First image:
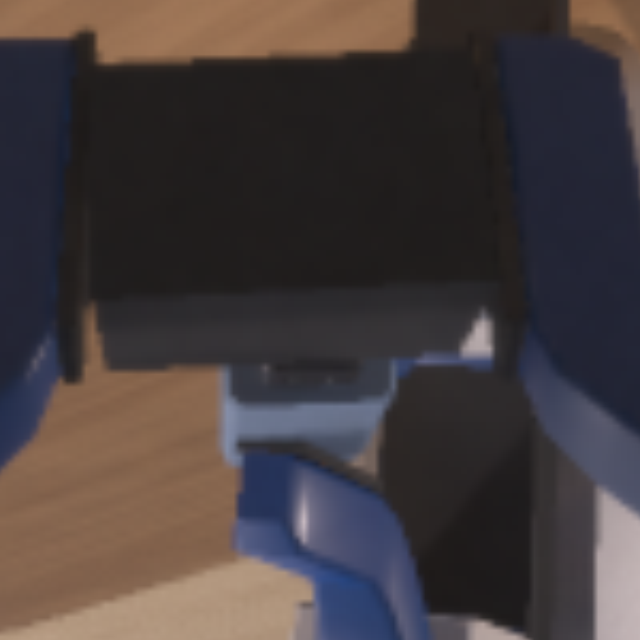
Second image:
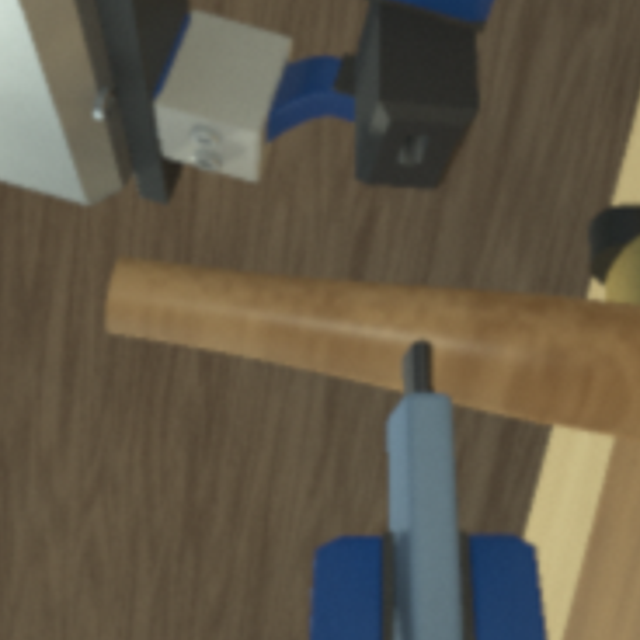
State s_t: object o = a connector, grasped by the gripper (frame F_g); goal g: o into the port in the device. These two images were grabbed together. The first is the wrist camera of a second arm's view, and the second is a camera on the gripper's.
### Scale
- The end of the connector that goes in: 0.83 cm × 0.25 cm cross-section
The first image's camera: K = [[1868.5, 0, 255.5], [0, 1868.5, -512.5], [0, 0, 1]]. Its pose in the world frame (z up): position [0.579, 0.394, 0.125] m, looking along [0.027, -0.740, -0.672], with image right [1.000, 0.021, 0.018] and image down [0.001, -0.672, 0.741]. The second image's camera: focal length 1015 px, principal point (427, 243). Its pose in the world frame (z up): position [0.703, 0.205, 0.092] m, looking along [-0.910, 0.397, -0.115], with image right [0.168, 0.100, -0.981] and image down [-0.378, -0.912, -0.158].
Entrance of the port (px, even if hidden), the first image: (309, 266)
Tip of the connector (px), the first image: (313, 354)
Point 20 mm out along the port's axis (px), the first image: (296, 330)
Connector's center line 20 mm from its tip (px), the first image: (302, 395)
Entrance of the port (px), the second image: (413, 149)
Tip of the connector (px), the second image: (416, 349)
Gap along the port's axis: 28 mm
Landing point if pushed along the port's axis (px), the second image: (413, 143)
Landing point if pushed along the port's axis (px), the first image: (334, 270)

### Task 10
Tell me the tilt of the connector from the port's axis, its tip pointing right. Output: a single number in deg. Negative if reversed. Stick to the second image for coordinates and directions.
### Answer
-1

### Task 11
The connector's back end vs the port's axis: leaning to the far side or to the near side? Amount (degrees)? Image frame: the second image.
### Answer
0 deg

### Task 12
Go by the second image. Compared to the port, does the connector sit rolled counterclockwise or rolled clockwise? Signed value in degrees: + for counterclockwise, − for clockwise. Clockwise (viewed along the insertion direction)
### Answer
0

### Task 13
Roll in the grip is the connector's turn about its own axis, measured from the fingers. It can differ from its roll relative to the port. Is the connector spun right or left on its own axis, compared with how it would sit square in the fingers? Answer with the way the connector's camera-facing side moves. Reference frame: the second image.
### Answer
Right

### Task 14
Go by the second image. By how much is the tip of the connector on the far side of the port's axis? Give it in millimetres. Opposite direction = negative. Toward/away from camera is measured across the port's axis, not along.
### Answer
-2

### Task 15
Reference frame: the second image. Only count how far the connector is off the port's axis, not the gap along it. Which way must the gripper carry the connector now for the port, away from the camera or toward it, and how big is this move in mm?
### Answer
Away from the camera, 2 mm.

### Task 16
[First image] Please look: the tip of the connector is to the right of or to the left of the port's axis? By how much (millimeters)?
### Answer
2 mm right

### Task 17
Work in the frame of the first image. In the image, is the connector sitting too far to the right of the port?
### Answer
Yes
